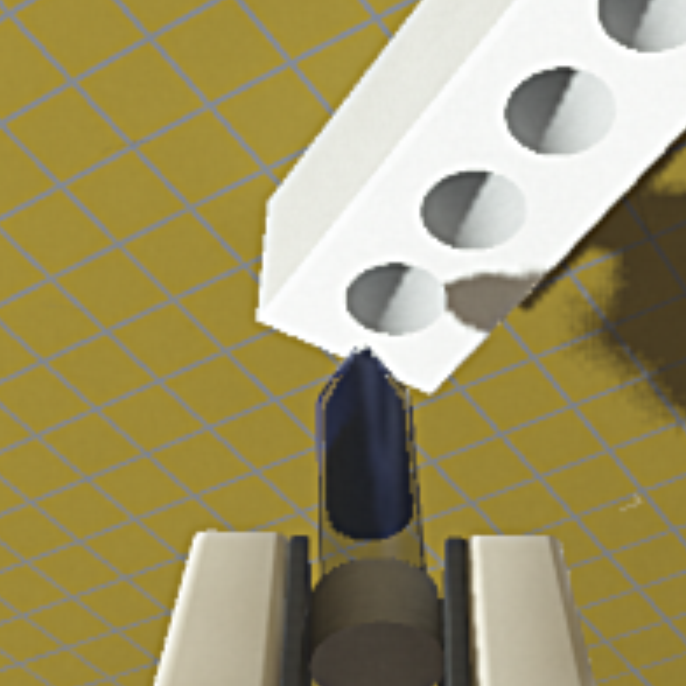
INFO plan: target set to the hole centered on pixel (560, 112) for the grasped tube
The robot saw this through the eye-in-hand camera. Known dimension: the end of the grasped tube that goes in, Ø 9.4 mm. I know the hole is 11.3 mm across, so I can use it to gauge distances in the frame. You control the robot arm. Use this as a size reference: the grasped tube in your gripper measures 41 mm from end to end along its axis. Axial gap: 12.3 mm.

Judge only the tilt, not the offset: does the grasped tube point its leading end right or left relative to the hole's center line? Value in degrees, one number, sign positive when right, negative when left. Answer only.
-3
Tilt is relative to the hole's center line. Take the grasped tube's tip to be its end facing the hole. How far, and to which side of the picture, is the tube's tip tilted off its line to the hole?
3° to the left
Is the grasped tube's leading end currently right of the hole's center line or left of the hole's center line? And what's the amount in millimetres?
Left, 21 mm
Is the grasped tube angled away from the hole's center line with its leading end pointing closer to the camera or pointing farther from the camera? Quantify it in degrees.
Farther, 8 deg
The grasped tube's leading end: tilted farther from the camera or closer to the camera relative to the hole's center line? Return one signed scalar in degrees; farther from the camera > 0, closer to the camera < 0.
+8
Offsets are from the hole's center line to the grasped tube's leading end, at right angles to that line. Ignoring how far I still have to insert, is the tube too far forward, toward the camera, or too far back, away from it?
It's too far back.
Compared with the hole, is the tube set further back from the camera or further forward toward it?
Further back
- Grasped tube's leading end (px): (361, 353)
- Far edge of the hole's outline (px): (560, 156)
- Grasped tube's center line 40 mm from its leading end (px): (377, 654)
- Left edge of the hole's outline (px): (504, 114)
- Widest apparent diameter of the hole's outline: 113 px
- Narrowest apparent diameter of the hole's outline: 89 px
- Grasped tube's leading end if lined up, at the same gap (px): (571, 193)
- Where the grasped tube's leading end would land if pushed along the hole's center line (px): (363, 270)
